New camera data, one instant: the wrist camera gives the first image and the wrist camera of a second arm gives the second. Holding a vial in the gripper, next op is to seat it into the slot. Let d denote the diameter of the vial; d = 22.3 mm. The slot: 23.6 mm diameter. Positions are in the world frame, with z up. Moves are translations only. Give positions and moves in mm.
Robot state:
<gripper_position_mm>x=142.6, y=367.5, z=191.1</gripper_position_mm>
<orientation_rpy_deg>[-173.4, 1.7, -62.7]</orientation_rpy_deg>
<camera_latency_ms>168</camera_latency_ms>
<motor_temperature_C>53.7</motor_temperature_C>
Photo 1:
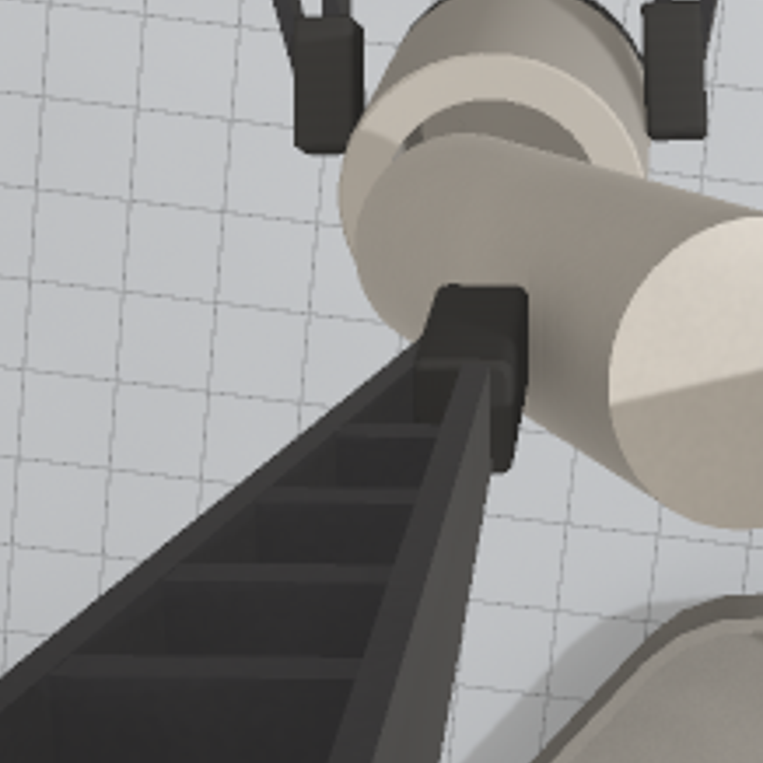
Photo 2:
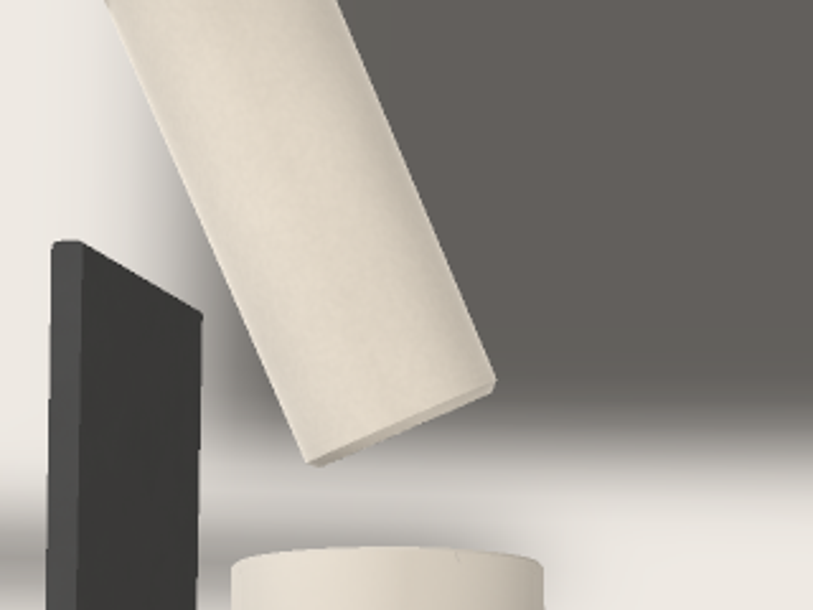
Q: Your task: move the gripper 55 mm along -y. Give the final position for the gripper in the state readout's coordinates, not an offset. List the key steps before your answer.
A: Now at x=142.6, y=367.5, z=191.1
Move by x=0.0, y=-55.0, z=0.0
x: 142.6 + 0.0 = 142.6
y: 367.5 - 55.0 = 312.5
z: 191.1 + 0.0 = 191.1
So: x=142.6, y=312.5, z=191.1
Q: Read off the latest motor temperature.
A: 53.7 C
